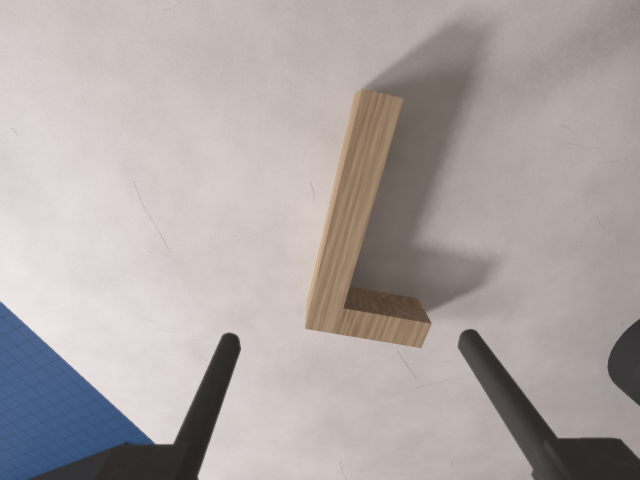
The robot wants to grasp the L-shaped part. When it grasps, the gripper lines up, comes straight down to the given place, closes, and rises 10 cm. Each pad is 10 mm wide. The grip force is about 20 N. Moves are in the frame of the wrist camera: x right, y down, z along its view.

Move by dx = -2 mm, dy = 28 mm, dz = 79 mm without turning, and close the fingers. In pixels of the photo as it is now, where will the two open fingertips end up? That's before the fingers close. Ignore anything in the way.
(272, 341) and (394, 339)

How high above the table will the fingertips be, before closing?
12 mm

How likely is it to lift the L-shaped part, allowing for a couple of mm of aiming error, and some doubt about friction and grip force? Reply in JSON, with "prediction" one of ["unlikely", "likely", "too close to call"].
{"prediction": "unlikely"}

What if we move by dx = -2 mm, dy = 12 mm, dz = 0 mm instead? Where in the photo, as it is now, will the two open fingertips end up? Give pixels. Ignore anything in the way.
(235, 372) and (450, 369)

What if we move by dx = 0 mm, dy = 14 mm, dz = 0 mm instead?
(241, 378) and (456, 375)

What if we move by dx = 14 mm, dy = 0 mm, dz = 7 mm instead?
(282, 334) and (484, 331)

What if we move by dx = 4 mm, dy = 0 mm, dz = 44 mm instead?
(272, 310) and (424, 308)

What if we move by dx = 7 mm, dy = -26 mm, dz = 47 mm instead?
(279, 260) and (427, 258)

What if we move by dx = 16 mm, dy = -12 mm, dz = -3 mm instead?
(283, 308) and (503, 305)
